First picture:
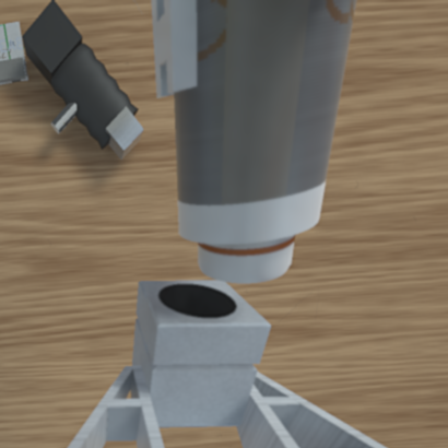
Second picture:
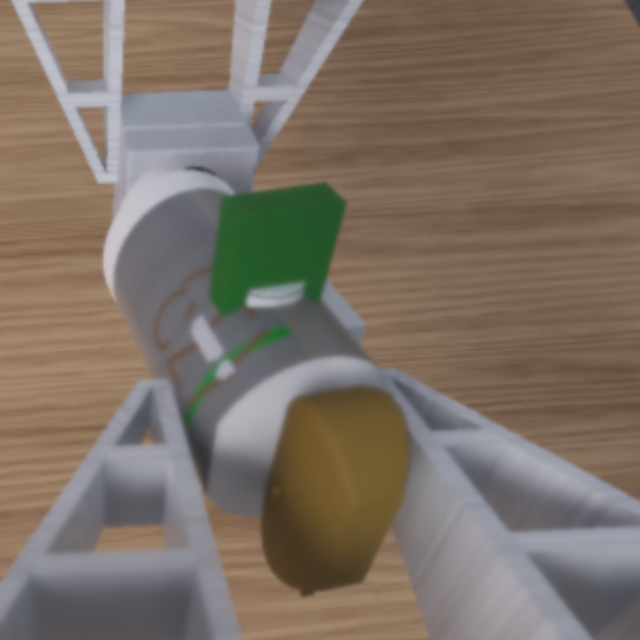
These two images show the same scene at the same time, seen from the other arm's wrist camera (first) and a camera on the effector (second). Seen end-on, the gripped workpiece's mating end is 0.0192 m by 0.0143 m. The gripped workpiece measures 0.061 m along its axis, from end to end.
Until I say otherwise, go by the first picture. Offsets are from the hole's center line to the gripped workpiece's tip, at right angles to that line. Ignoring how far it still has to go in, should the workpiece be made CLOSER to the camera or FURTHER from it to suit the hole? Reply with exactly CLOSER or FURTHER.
FURTHER

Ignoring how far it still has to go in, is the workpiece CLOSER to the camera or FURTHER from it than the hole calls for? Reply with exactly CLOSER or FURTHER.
CLOSER

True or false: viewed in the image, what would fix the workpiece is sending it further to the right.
False

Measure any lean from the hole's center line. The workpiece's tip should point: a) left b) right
a

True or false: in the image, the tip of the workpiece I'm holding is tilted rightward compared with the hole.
True

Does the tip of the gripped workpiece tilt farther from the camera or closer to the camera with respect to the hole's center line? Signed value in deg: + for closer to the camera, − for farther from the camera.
-4.6

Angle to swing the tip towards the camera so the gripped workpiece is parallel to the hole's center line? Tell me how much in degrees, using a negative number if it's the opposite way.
+4.6
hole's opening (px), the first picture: (196, 299)
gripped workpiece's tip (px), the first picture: (241, 264)
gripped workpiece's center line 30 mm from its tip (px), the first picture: (255, 31)
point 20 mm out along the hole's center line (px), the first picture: (216, 182)
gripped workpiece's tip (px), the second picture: (159, 227)
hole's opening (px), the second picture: (186, 226)
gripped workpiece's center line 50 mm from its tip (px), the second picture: (306, 462)
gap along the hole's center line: 8 mm
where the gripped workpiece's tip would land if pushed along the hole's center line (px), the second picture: (153, 202)
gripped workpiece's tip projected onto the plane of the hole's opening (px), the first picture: (231, 306)
